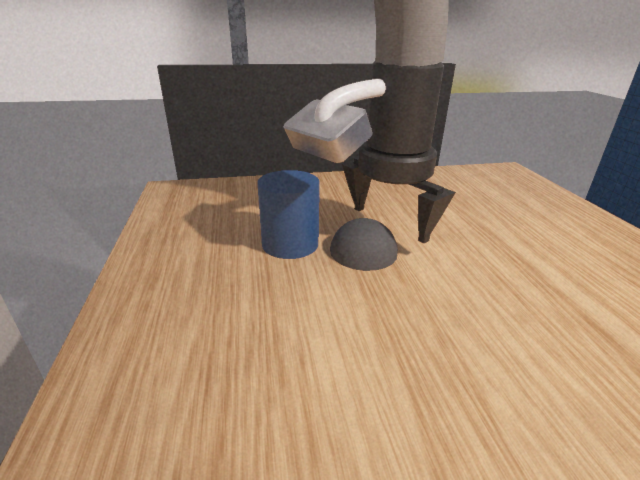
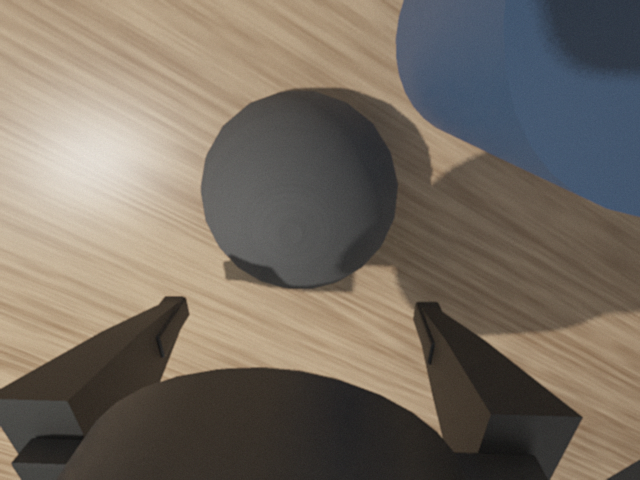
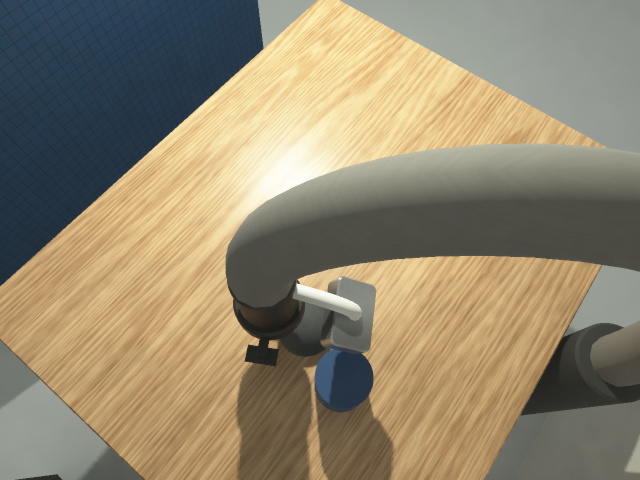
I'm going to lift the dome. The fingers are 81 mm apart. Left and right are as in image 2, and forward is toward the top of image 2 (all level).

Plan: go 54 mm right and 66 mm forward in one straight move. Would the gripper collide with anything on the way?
Yes
